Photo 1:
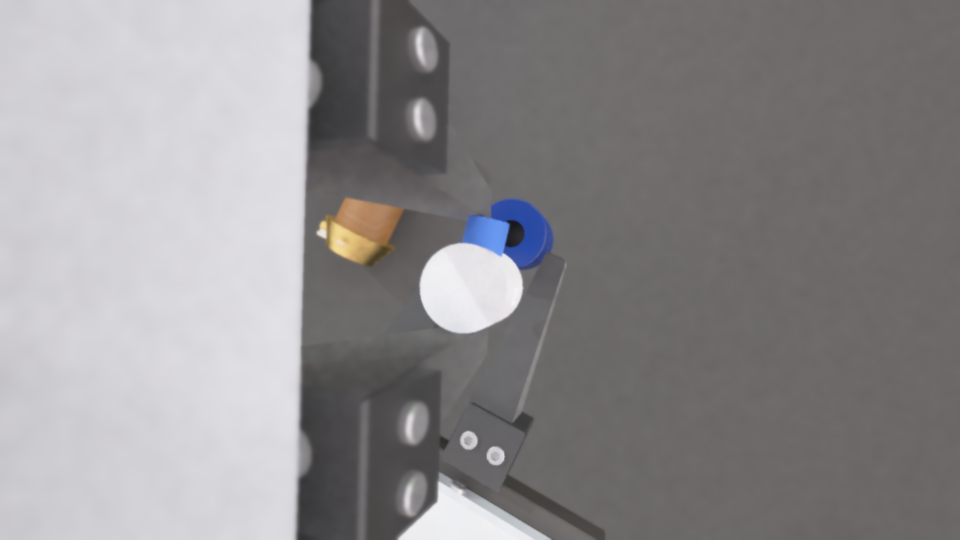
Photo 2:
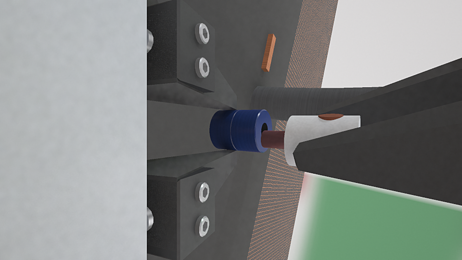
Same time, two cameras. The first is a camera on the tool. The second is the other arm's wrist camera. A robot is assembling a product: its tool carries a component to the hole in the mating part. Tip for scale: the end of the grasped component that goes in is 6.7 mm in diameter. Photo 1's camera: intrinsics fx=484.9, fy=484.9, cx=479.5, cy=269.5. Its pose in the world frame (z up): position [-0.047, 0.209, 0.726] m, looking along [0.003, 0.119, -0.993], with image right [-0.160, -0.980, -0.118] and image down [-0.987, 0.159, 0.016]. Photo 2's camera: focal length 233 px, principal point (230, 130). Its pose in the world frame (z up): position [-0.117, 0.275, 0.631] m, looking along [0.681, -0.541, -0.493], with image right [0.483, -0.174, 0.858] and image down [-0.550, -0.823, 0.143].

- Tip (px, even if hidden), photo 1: (494, 285)
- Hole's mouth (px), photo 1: (510, 233)
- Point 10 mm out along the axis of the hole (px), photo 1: (504, 230)
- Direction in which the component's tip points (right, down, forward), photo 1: [0.23, 0.01, 0.97]
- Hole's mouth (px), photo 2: (264, 131)
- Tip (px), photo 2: (264, 139)
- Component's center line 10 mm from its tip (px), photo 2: (289, 140)
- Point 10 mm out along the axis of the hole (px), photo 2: (286, 131)
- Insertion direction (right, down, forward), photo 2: [-0.86, -0.03, 0.52]
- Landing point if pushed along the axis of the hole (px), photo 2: (250, 138)
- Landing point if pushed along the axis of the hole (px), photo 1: (498, 284)

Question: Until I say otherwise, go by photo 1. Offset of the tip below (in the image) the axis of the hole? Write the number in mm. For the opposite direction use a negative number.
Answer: 14.1

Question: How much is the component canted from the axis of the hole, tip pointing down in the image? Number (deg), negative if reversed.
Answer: 0

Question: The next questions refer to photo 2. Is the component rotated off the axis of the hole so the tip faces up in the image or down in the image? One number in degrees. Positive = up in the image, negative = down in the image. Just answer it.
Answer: 0
